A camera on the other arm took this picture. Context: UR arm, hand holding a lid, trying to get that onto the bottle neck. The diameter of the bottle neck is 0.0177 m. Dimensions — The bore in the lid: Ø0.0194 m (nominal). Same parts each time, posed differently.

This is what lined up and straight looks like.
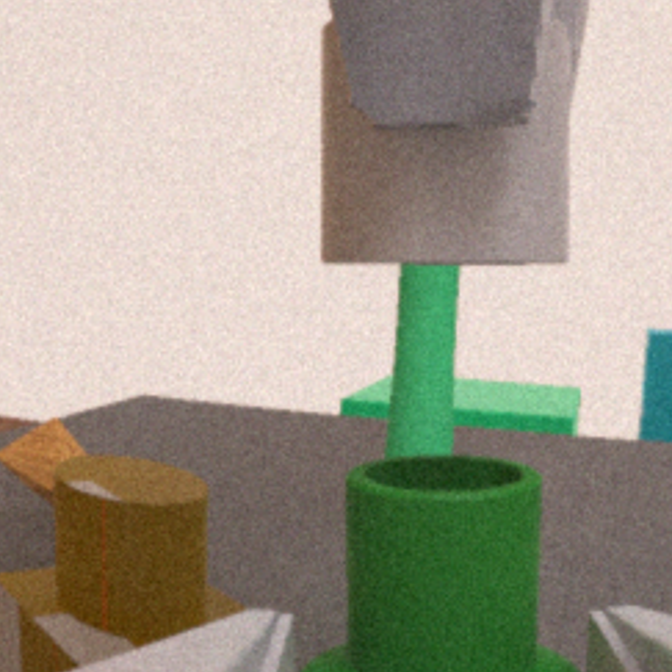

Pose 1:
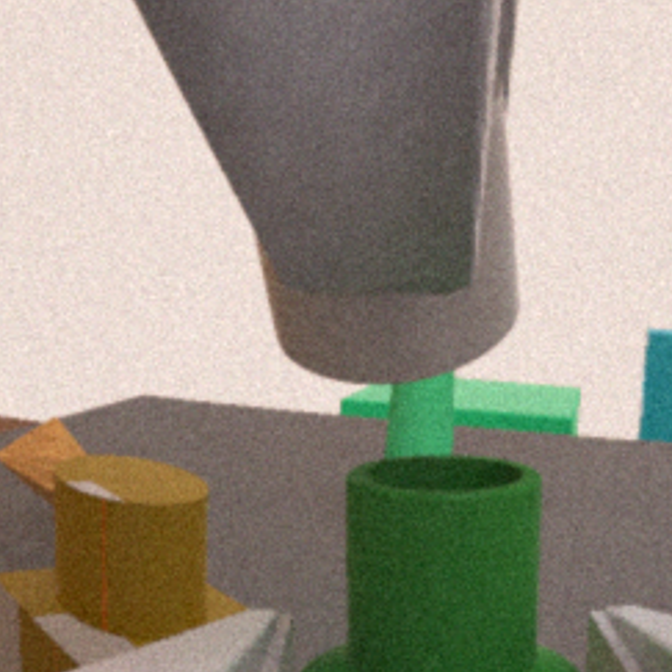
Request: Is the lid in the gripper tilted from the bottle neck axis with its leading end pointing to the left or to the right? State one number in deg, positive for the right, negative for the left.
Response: 6
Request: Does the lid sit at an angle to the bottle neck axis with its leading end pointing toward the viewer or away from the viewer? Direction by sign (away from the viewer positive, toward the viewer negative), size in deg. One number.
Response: 29
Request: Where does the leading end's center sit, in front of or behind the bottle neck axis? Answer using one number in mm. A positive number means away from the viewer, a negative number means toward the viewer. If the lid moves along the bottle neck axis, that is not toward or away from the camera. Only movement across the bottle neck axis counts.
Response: 0.9
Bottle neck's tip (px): (443, 473)
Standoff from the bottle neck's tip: 14.3 mm

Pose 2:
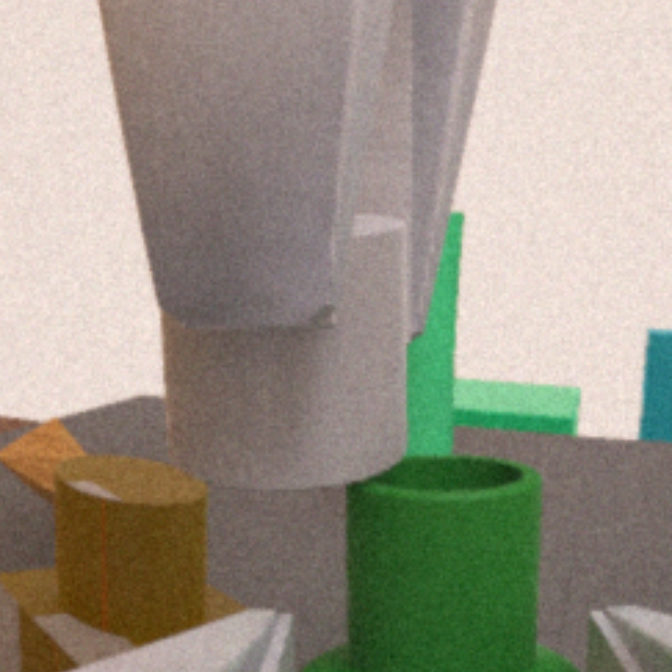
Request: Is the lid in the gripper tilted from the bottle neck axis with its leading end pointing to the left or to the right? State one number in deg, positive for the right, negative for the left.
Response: 1
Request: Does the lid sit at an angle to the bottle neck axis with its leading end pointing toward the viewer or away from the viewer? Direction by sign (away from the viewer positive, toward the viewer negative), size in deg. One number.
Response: 8
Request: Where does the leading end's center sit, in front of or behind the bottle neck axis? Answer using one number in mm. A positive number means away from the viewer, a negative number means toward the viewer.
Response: 2.7
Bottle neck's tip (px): (443, 473)
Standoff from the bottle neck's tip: 1.7 mm

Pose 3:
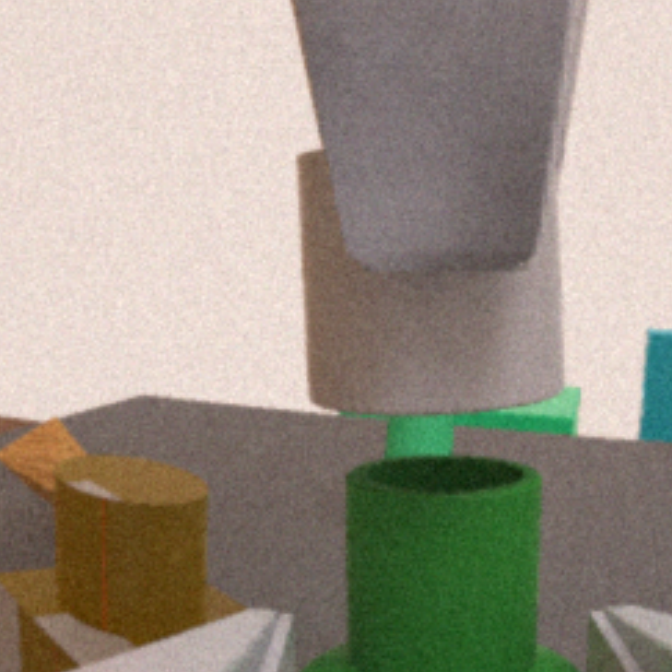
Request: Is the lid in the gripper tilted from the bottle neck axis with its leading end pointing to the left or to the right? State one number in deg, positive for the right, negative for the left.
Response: 3
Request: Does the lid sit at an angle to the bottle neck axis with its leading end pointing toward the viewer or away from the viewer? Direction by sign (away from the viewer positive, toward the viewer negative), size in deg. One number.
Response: 1
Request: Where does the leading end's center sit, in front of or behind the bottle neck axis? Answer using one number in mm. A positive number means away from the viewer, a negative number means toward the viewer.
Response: -3.3
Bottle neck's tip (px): (443, 473)
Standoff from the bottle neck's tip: 7.7 mm

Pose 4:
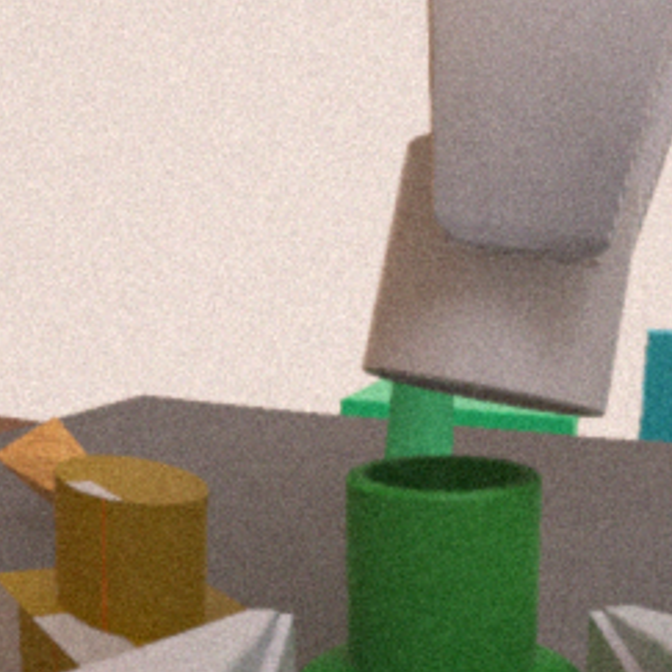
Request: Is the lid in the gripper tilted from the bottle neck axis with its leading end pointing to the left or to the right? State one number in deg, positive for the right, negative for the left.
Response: -11
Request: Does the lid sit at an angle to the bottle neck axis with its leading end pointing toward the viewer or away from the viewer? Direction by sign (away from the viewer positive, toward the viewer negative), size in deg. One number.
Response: -11
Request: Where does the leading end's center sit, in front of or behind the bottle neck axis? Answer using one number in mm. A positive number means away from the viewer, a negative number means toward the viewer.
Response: -0.6
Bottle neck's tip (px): (443, 473)
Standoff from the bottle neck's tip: 7.2 mm

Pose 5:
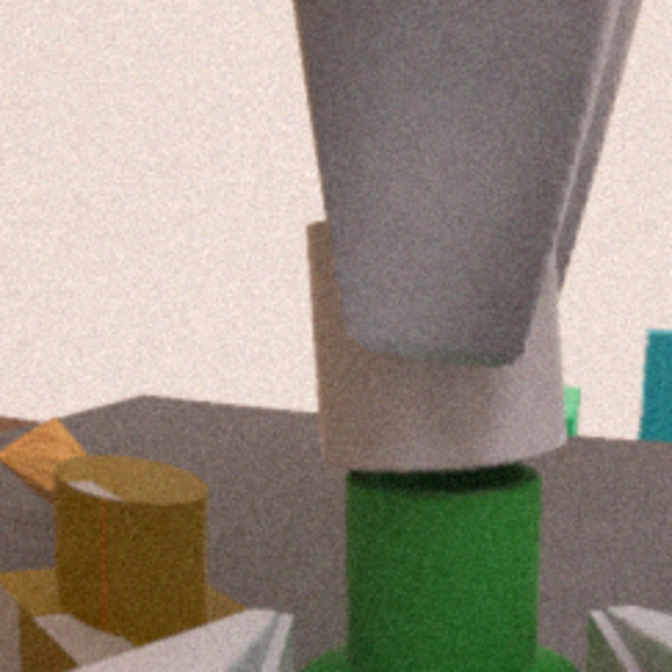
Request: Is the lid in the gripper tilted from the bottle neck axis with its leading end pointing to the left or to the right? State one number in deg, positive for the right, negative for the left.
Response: 4
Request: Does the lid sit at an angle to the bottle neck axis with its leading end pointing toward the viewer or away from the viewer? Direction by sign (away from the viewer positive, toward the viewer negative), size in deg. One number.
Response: -2
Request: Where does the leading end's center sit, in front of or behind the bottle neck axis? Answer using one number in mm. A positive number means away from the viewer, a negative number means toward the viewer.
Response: 0.0
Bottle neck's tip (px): (443, 473)
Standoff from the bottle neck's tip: 2.1 mm

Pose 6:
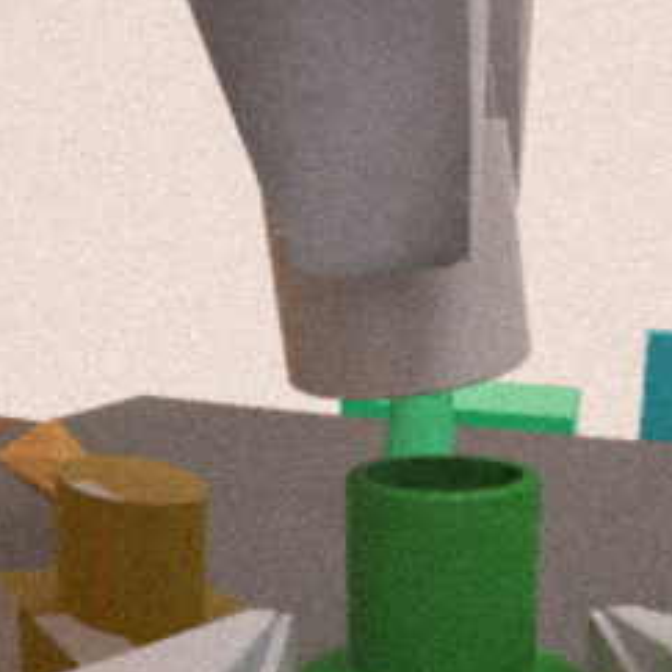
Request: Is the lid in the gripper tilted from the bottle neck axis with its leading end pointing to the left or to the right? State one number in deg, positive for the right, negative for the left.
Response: 7
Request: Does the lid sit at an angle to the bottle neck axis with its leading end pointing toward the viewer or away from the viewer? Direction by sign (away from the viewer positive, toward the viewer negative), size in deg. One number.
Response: 8
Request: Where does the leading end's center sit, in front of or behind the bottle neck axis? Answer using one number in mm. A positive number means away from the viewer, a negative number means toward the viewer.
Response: 0.6
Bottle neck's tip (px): (443, 473)
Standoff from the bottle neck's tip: 9.7 mm

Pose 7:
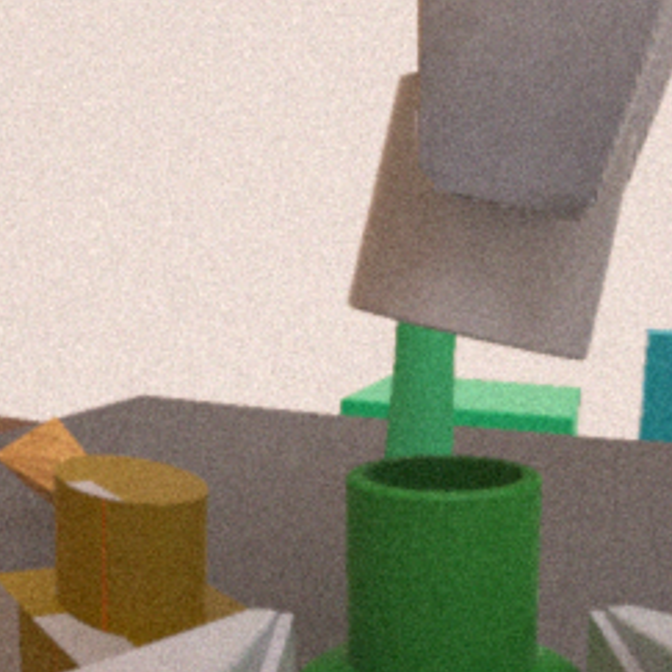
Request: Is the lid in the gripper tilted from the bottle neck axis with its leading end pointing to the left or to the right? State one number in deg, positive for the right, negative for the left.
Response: -13
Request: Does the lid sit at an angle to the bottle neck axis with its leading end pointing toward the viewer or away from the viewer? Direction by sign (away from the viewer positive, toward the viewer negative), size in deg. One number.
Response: -2
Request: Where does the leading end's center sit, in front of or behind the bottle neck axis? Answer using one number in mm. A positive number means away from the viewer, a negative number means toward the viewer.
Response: 0.6
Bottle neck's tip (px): (443, 473)
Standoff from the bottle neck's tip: 12.6 mm
